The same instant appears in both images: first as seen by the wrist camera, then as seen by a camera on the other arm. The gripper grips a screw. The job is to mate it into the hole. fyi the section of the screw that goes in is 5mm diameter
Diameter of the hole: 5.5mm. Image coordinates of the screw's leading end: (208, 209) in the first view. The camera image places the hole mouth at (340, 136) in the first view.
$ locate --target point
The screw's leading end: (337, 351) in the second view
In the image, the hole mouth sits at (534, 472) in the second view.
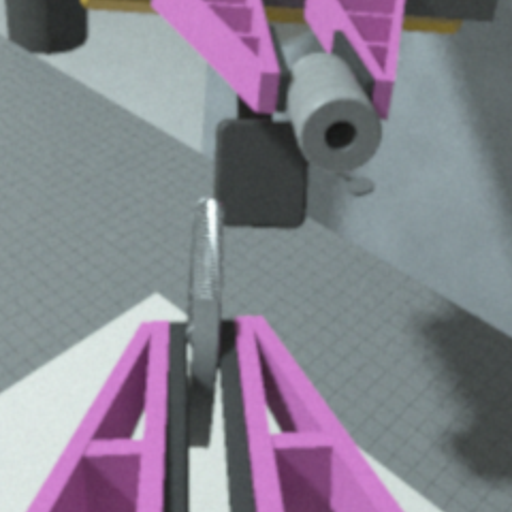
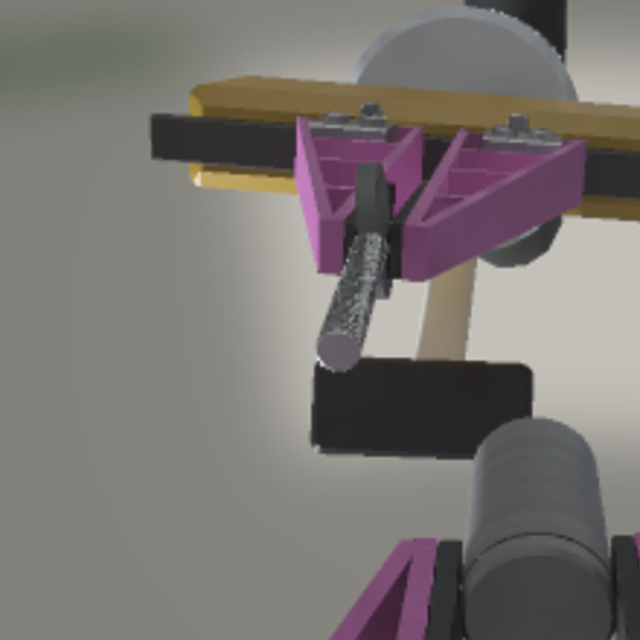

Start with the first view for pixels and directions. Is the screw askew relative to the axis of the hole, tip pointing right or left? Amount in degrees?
2 deg right

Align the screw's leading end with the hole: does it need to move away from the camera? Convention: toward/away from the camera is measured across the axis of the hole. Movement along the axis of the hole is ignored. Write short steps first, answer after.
Tip at (208, 209), hole at (340, 136)
Gap along the axis ≈ 2.4 mm
Pushed straight in, it lands at (208, 203)
Its miss has a component of 39.8 px away from the camera
Scale that way ≈ 5.48 px/mm
Offset = 39.8 / 5.48 = 7.3 mm
Answer: no

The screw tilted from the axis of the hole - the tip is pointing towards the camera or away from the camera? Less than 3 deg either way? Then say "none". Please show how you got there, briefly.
Tip at (208, 209)
30 mm back along its center line: (204, 325)
If it were straight, that would be at (210, 311)
The difference has a component of 12.8 px away from the camera
At about 6.38 px/mm, that's 12.8 / 6.38 = 2.0 mm
Its rear end leans asin(2.0 / 30) = 4° that way, so its tip points towards the camera
Answer: towards
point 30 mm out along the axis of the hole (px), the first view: (378, 221)
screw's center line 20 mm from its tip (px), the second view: (359, 282)
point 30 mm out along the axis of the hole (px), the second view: (532, 369)
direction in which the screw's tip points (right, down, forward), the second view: [0.01, 0.40, -0.92]
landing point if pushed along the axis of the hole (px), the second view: (334, 360)
